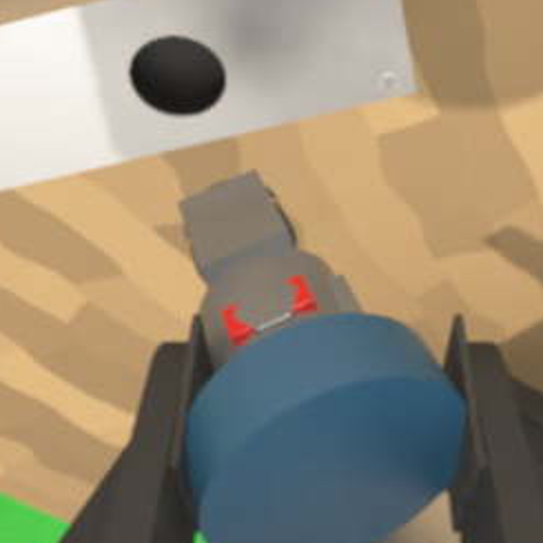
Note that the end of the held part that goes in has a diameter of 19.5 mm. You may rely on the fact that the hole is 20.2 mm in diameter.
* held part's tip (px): (232, 218)
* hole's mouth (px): (178, 78)
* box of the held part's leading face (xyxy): [185, 178, 277, 255]
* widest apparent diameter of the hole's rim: 95 px
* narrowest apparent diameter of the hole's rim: 77 px
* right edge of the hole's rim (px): (224, 83)
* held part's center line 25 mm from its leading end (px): (267, 300)
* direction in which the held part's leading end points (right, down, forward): [-0.34, -0.54, 0.77]
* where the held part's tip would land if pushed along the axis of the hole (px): (235, 121)

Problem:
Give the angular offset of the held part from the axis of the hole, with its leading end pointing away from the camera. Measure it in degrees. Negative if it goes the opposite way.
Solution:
11

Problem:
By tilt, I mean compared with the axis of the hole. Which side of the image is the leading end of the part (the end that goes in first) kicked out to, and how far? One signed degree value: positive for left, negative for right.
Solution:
14°

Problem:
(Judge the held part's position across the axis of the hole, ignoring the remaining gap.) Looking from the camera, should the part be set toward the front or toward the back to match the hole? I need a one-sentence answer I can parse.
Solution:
It should be set toward the front.

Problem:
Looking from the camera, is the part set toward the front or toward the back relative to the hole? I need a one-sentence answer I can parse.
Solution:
It is set toward the back.
